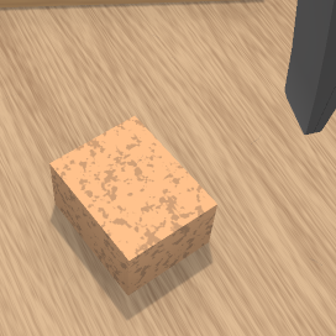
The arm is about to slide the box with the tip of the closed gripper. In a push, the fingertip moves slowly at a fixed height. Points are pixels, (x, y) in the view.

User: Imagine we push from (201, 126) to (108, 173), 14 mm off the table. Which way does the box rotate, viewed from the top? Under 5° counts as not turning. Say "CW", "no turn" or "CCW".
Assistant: CCW
